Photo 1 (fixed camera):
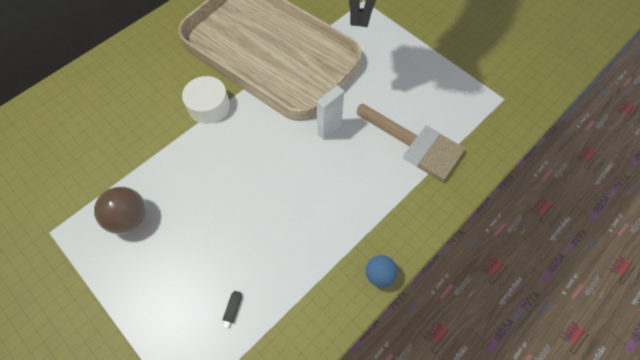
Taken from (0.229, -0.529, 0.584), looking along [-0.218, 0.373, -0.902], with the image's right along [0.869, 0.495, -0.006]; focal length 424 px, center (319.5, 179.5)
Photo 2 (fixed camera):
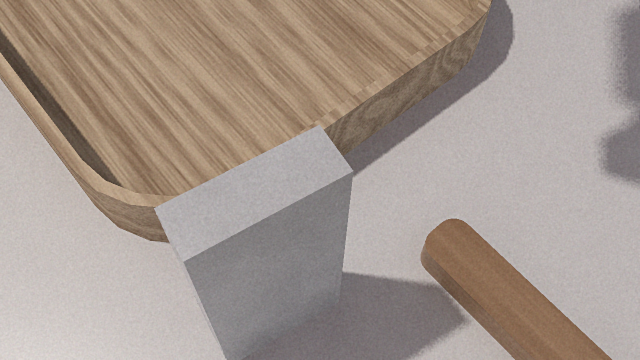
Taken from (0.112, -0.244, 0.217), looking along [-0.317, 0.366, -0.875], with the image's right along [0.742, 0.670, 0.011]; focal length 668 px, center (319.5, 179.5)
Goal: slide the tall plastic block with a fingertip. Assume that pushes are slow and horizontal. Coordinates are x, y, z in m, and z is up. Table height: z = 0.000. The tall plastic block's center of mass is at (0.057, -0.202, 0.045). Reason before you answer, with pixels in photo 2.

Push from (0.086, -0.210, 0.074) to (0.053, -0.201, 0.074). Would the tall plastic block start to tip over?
Center of mass: (267, 265)
Path: (328, 327) to (252, 206)
The push is 0.074 m up, and the edge of the base is 0.007 m past the center of mass.
Tipping takes table friction over about 0.1, and most tables have more.
Answer: Yes.
